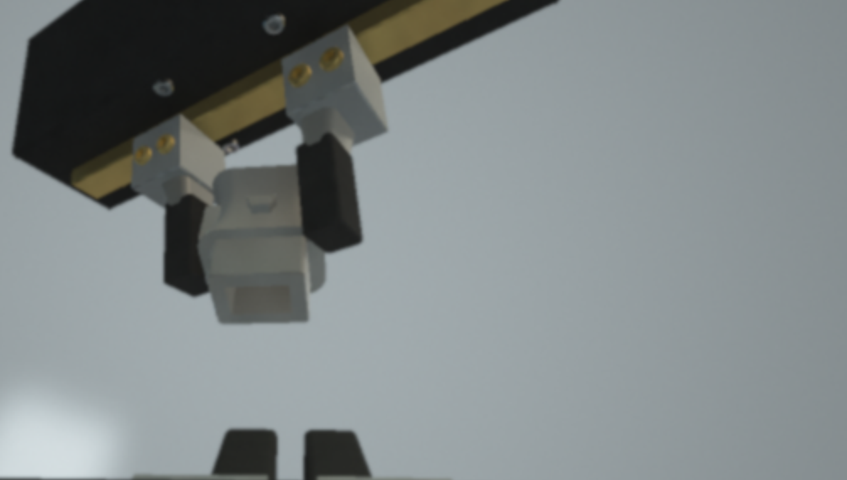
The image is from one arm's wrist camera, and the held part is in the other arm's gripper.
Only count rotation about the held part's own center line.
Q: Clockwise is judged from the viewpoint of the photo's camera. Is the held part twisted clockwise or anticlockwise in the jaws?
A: clockwise
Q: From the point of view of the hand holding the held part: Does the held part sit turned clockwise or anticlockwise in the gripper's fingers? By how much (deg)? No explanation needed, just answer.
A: 25 deg anticlockwise
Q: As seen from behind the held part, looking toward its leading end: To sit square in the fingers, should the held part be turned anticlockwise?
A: no
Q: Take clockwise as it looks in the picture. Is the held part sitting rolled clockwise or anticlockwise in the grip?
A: clockwise
